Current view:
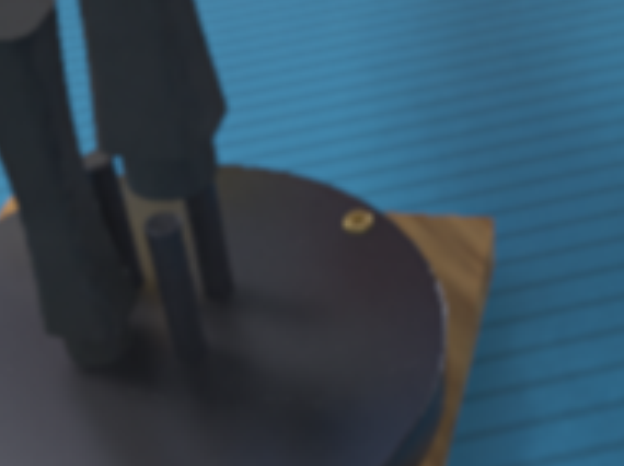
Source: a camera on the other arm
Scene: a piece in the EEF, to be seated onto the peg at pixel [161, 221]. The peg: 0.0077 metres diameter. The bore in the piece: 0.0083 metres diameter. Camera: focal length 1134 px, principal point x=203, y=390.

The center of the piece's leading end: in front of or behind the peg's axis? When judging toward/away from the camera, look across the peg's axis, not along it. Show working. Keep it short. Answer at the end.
Leading end at x=172, y=173, peg at x=161, y=221
Gap along the axis ≈ 28.7 mm
Pushed straight on, it lands at x=201, y=306
Its miss has a component of 91.5 px toward the viewer
Scale that way ≈ 3.24 px/mm
Offset = 91.5 / 3.24 = 28.2 mm
So: In front
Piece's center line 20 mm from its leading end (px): x=149, y=64
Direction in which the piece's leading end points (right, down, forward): [0.15, 0.68, 0.71]
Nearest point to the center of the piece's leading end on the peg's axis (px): x=131, y=93
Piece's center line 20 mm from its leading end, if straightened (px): x=148, y=63
